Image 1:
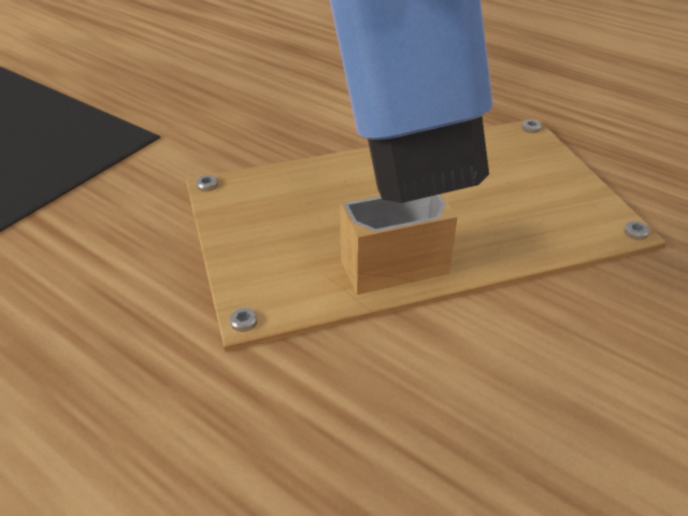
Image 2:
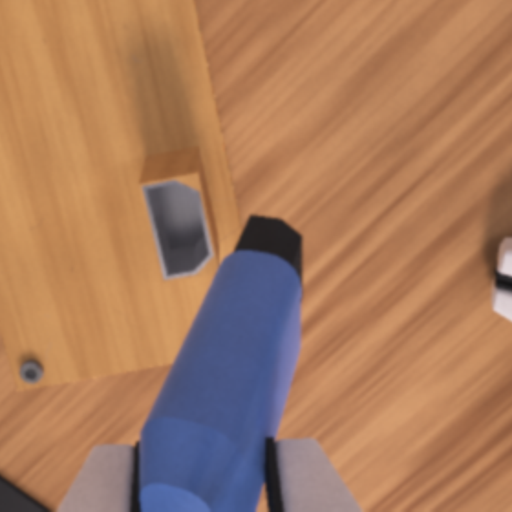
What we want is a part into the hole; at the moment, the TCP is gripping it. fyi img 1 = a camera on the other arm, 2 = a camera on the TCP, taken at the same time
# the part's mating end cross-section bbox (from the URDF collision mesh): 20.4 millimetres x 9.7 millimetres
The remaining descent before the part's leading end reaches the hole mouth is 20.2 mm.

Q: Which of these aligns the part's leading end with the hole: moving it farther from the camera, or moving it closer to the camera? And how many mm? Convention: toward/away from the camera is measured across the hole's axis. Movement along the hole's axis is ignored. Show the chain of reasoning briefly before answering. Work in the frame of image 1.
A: Image 1: leading end at (434, 186), hole at (398, 209)
Image 2: leading end at (277, 262), hole at (179, 228)
Let g be the gap along the axis, d the offset away from image 1's camera, and s the offset to the right in image 1
s ≈ 7.0 mm
In image 1 it looks 4.7 mm out along the axis: 0.79 g + 0.61 d - 0.02 s = 4.7
In image 2 it looks 18.8 mm across the axis (right is positive): -0.99 d + 0.15 s = 18.8
Solving: g = 20.0 mm, d = -17.9 mm
Answer: farther, 17.9 mm
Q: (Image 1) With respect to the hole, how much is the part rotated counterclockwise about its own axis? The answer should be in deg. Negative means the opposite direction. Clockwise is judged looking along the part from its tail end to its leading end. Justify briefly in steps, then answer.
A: Across its leading end, its midline runs from (381, 198) to (488, 173)
Matched to the hole, that would run from (383, 201) to (484, 171)
So it's rolled about 10° clockwise
Answer: -10
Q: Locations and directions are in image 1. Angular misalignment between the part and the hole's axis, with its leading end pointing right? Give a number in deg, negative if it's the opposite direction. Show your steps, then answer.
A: Leading end at (434, 186)
30 mm back along its center line: (407, 19)
If it were straight, that would be at (452, 29)
The difference has a component of 45.6 px left
At about 6.24 px/mm, that's 45.6 / 6.24 = 7.3 mm
Its tail end leans asin(7.3 / 30) = 14° that way, so its leading end points right
Answer: 14
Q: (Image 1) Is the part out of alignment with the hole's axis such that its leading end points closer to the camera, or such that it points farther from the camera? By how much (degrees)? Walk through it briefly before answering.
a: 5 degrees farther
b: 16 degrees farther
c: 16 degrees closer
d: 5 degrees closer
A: If it were straight, the part would be seen about 54° from end-on
It's seen about 70° from end-on
Its tail end leans 70 - 54 = 16° farther from the camera, so its leading end points closer to the camera
Answer: c
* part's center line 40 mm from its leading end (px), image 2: (213, 436)
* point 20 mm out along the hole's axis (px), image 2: (175, 274)
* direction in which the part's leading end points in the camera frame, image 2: [0.32, -0.38, 0.87]
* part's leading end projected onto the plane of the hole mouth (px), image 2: (268, 217)
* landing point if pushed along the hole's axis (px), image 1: (425, 265)
